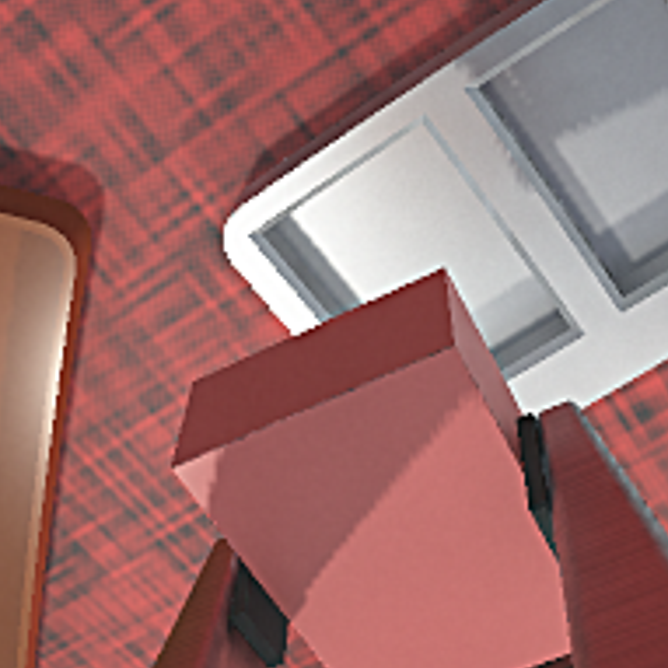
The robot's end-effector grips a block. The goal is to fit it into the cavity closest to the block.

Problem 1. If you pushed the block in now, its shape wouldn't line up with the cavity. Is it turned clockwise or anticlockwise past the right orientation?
It's turned clockwise past it.
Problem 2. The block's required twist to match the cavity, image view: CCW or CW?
CCW
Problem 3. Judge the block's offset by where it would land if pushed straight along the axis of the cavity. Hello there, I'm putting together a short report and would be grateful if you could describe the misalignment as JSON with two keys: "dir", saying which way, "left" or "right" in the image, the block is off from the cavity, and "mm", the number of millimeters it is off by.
{"dir": "left", "mm": 2.8}
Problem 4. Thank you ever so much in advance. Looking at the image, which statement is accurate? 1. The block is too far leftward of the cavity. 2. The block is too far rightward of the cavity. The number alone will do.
1
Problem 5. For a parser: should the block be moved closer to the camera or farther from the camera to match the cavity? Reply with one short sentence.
It should be moved farther from the camera.
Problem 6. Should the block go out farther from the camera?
Yes
